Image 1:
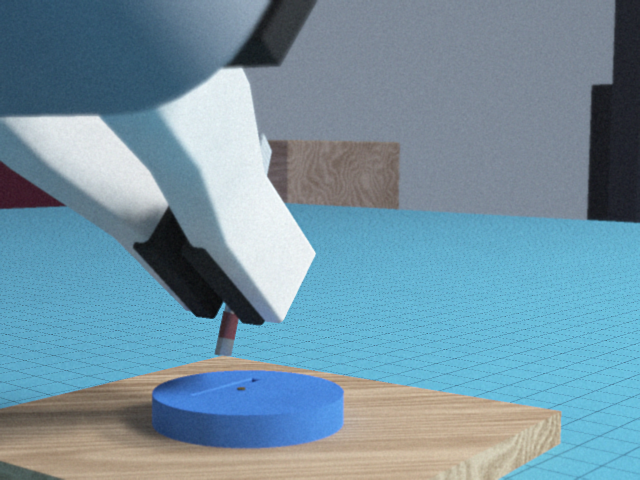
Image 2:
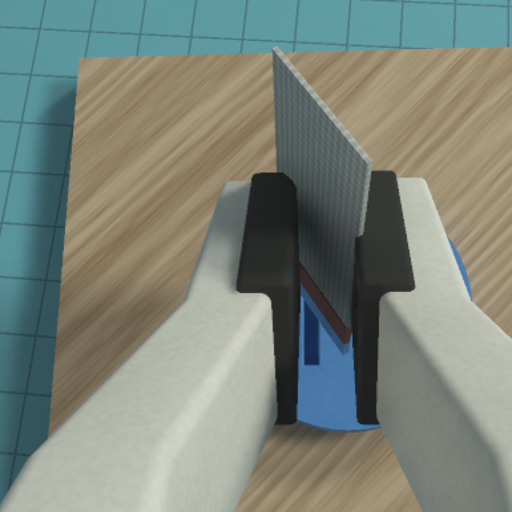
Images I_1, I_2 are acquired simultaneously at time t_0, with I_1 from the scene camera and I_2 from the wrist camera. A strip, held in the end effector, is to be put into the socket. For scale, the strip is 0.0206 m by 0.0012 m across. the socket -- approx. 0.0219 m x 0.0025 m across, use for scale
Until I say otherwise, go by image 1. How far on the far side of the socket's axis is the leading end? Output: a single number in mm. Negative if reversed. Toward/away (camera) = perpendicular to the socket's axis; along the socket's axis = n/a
-2

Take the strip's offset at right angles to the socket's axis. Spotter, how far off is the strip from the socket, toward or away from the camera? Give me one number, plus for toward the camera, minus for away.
+2 mm

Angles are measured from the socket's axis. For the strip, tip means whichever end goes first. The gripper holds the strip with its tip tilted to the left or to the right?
The tip is tilted to the left.

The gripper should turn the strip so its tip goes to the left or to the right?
So the tip goes to the right.

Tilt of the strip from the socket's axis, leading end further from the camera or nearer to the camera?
nearer

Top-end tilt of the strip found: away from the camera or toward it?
The top end is tilted 10° away from the camera.

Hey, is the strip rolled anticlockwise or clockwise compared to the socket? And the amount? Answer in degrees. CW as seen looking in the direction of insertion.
32° anticlockwise

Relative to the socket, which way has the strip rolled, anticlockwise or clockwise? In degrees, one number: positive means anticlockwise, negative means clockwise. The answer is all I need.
32

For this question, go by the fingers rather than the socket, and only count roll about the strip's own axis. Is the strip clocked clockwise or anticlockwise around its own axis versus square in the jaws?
anticlockwise
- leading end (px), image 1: (223, 355)
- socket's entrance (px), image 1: (227, 386)
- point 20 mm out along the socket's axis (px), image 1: (227, 303)
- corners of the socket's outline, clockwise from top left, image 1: (191, 394), (252, 378), (260, 379), (200, 396)
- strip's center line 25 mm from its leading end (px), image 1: (244, 251)
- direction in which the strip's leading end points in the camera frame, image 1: [-0.19, 0.98, -0.11]
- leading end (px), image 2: (312, 305)
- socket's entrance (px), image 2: (310, 303)
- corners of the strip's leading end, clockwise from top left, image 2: (278, 262), (284, 259), (348, 351), (342, 355)
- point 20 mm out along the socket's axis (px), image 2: (307, 277)
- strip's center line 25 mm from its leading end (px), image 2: (315, 226)
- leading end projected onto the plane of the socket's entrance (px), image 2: (313, 315)
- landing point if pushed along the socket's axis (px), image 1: (223, 388)

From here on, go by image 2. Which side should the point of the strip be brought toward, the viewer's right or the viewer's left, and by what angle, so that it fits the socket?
The viewer's right, 2°
